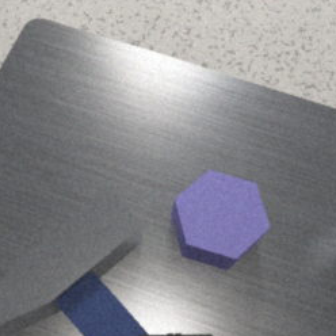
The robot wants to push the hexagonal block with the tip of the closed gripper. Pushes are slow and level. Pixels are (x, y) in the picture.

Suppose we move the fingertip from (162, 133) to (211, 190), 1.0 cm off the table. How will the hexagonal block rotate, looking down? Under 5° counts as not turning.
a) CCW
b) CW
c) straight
b
